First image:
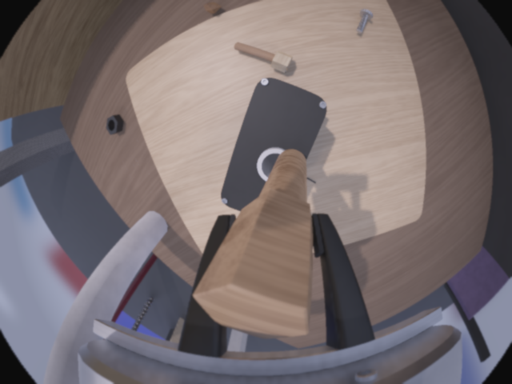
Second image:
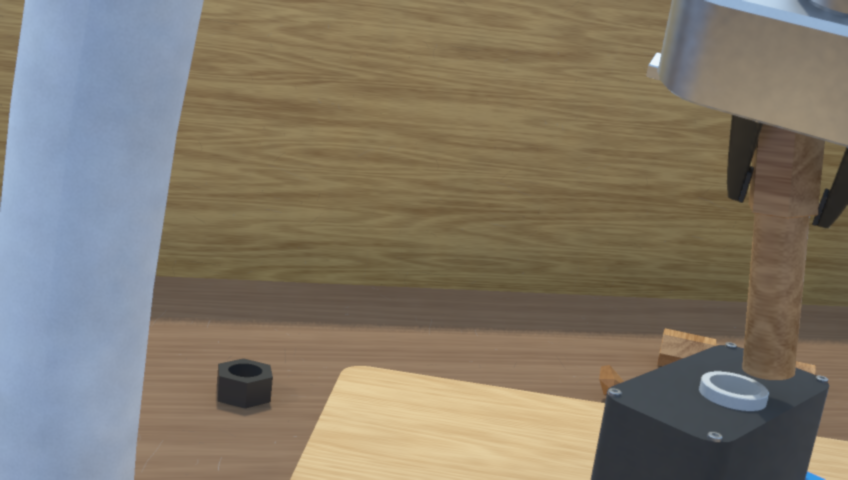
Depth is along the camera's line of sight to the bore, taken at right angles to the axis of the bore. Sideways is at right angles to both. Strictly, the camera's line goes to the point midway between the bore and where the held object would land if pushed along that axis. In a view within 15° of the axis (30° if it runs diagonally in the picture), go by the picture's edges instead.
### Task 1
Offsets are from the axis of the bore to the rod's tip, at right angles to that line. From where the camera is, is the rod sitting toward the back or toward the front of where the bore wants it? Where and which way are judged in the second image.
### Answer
back

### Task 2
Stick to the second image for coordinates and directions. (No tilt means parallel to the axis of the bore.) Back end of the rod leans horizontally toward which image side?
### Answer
Left

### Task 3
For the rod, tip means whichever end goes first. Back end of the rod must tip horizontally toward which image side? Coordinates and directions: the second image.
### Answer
Right

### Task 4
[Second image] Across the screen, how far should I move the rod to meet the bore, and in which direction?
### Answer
12.0 mm to the left

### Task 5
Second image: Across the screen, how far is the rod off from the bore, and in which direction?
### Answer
12.0 mm to the right
